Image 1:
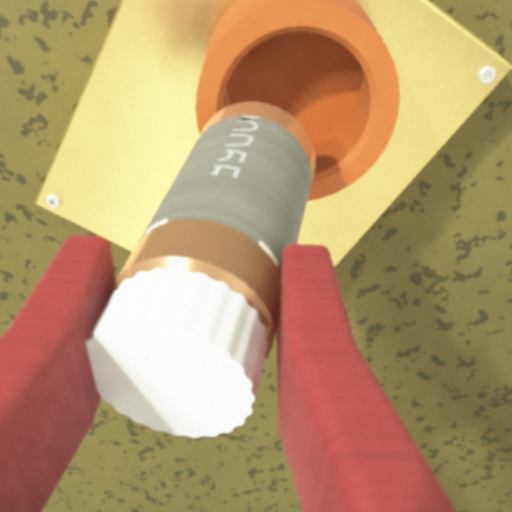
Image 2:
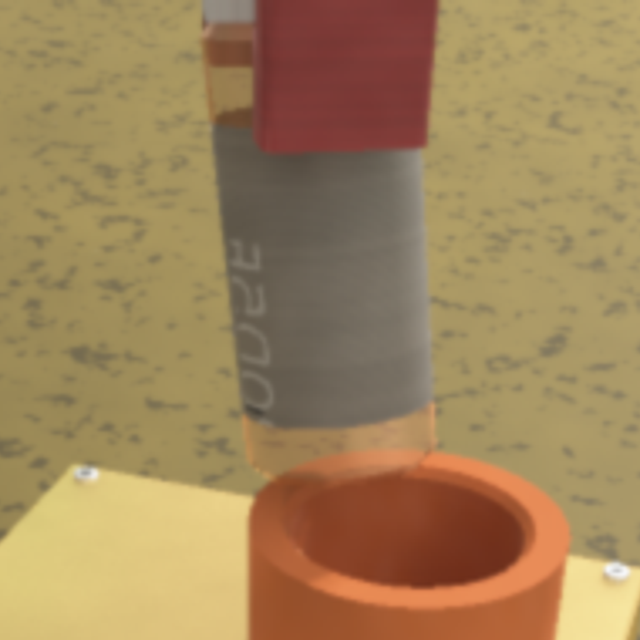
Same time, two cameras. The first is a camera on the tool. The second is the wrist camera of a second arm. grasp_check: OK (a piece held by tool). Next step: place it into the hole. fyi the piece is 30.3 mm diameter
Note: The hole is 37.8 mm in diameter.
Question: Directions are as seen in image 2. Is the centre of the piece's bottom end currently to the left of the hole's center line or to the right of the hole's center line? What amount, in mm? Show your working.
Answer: Leading end at (342, 461), hole at (409, 522)
Gap along the axis ≈ 6.7 mm
Pushed straight in, it lands at (340, 499)
Its miss has a component of 69.8 px to the left
Scale that way ≈ 6.18 px/mm
Offset = 69.8 / 6.18 = 11.3 mm
Final answer: 11.3 mm left
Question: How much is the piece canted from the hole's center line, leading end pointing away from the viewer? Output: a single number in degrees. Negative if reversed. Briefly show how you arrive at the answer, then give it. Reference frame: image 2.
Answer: If it were straight, the piece would be seen about 64° from end-on
It's seen about 73° from end-on
Its tail end leans 73 - 64 = 9° away from the viewer, so its leading end points toward the viewer
Final answer: -9
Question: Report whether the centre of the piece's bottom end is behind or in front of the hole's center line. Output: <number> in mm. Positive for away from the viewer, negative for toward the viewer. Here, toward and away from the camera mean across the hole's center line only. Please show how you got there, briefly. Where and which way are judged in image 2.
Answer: Image 2: leading end at (342, 461), hole at (409, 522)
Image 1: leading end at (257, 155), hole at (296, 112)
Let g be the gap along the axis, d the offset away from image 2's camera, and s the offset to the right in image 2
s ≈ -11.3 mm
In image 2 it looks 8.9 mm out along the axis: 0.88 g + 0.47 d + 0.01 s = 8.9
In image 1 it looks -11.1 mm across the axis (right is positive): -0.89 d + 0.46 s = -11.1
Solving: g = 6.7 mm, d = 6.6 mm
Final answer: 6.6
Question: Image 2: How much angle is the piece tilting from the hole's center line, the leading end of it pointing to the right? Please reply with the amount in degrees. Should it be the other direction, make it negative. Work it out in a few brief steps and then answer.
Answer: Leading end at (342, 461)
30 mm back along its center line: (326, 265)
If it were straight, that would be at (350, 274)
The difference has a component of 24.7 px to the left
At about 6.67 px/mm, that's 24.7 / 6.67 = 3.7 mm
Its tail end leans asin(3.7 / 30) = 7° that way, so its leading end points to the right
Final answer: 7
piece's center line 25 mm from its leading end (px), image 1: (235, 209)
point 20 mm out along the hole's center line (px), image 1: (299, 144)
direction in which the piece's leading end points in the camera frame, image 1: [0.22, -0.67, 0.71]
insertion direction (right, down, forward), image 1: [0.04, -0.63, 0.78]
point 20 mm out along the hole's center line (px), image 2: (417, 404)
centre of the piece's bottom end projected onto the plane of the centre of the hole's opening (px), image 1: (257, 145)
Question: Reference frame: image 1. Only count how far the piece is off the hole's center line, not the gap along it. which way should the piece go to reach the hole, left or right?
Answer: right
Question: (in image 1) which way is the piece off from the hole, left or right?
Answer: left
